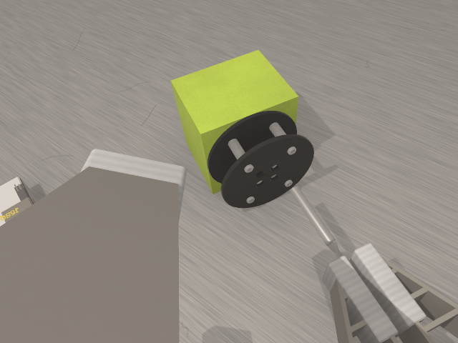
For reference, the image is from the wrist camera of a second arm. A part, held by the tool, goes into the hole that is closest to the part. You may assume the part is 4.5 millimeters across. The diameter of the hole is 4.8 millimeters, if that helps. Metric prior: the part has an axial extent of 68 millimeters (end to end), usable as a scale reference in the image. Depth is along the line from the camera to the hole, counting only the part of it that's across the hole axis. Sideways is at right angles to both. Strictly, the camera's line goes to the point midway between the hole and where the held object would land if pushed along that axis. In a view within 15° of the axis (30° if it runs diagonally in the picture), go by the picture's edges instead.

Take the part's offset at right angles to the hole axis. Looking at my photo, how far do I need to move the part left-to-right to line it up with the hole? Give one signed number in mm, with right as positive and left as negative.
-1.8 mm
